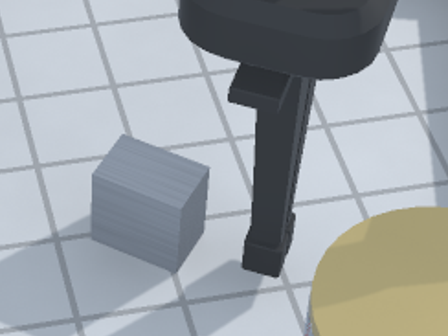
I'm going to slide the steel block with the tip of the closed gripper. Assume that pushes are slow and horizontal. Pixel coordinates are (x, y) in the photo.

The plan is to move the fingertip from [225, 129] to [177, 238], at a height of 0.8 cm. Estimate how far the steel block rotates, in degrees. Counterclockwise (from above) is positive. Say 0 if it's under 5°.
-56

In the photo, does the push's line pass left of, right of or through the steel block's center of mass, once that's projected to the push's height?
Right of it

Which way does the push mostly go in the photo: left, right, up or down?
down
